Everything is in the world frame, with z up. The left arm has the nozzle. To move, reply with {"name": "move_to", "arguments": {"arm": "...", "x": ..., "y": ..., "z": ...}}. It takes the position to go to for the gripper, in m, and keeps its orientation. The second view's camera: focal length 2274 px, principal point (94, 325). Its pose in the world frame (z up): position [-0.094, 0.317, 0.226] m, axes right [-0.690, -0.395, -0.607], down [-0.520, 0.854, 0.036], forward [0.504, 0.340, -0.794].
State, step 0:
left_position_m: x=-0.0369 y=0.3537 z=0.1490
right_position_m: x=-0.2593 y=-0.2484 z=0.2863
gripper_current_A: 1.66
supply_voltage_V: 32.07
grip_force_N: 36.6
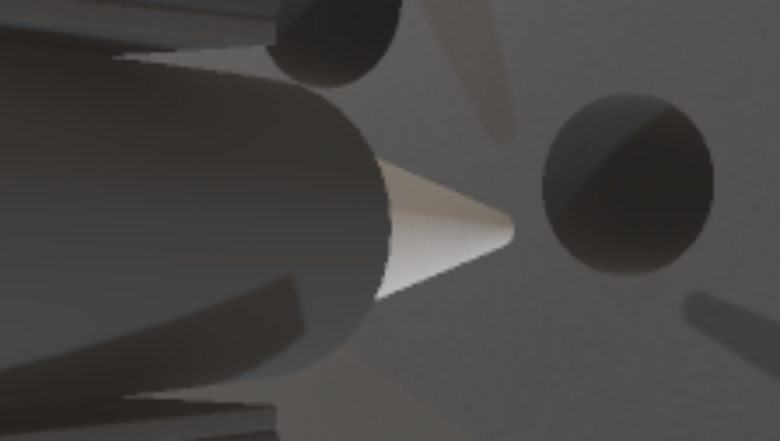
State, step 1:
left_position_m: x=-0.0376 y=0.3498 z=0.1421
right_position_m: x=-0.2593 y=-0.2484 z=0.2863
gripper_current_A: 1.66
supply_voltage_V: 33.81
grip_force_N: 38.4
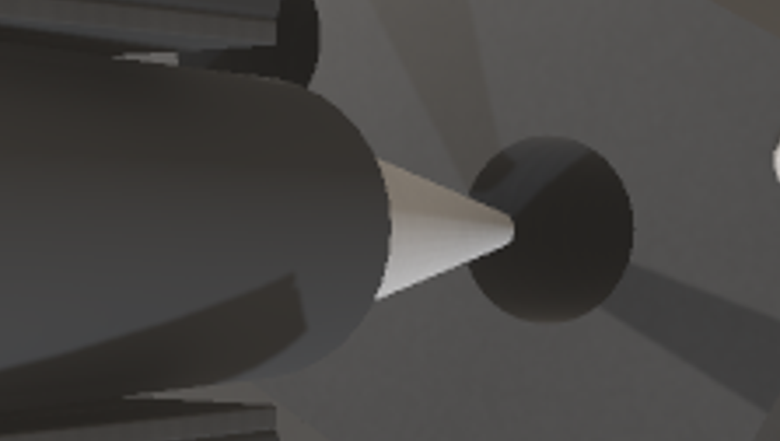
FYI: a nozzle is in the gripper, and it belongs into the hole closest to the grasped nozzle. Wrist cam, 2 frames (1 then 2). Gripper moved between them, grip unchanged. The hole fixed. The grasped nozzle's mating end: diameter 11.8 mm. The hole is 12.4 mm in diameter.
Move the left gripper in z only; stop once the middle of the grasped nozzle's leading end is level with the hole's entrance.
{"name": "move_to", "arguments": {"arm": "left", "x": -0.0376, "y": 0.3498, "z": 0.1409}}
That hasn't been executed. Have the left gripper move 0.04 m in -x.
{"name": "move_to", "arguments": {"arm": "left", "x": -0.0776, "y": 0.3498, "z": 0.1421}}
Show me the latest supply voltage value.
33.81 V
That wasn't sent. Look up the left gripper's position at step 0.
x=-0.0369 y=0.3537 z=0.1490
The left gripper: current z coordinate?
0.1421 m
